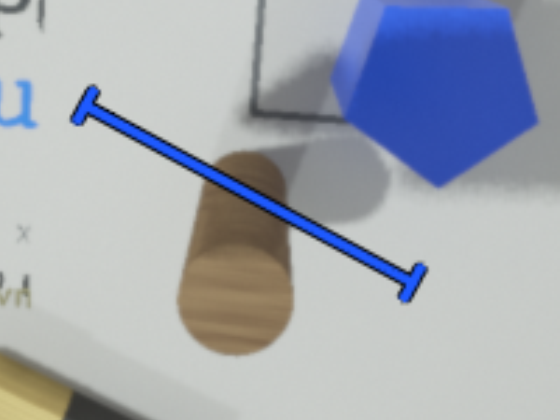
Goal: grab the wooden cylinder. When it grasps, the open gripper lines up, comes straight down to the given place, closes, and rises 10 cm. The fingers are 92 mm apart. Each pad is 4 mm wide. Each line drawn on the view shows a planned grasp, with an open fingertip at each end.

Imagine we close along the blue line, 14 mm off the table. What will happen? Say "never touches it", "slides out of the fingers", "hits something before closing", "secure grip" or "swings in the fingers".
secure grip
